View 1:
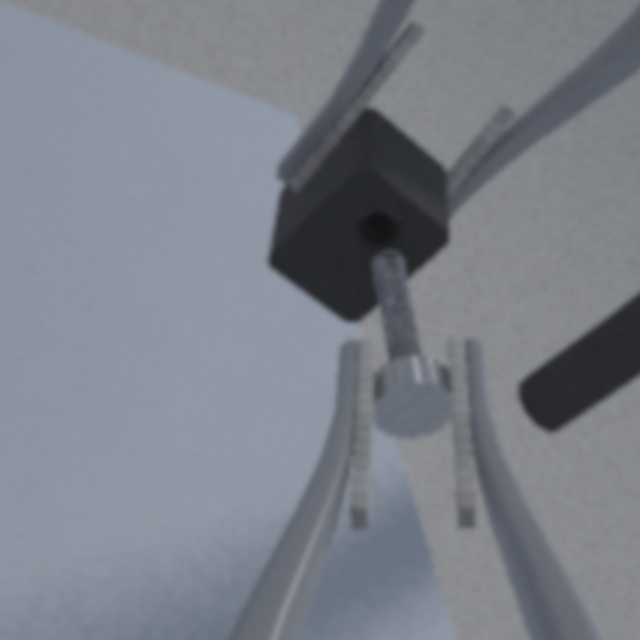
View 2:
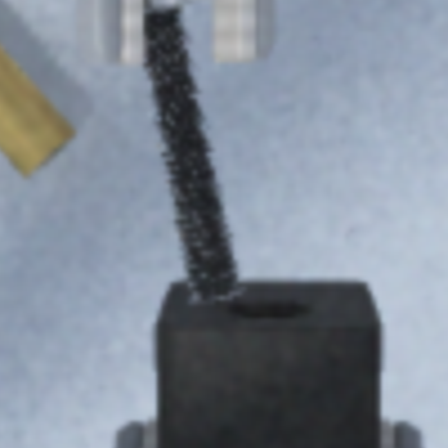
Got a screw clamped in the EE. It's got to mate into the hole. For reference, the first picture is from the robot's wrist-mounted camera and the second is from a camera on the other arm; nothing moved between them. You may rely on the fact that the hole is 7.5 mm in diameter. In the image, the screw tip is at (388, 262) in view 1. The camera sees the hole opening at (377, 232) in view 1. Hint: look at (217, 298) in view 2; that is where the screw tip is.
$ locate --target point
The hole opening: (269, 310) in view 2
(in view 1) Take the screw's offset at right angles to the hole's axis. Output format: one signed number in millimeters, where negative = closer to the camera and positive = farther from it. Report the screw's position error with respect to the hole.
6
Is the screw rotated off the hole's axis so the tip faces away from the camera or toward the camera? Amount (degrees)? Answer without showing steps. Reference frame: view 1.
Toward, 8°
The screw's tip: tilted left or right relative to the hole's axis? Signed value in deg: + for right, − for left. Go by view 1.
-8
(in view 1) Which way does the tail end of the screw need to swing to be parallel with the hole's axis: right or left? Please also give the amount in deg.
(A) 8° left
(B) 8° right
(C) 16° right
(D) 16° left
A
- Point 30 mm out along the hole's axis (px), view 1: (373, 331)
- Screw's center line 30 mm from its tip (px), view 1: (409, 381)
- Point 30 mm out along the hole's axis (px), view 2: (269, 16)
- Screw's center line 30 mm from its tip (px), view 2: (158, 15)
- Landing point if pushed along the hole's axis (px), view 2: (217, 304)
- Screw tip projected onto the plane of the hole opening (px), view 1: (388, 260)
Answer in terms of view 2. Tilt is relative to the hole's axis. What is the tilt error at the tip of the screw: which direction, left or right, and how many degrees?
Right, 11°
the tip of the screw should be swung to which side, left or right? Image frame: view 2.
left
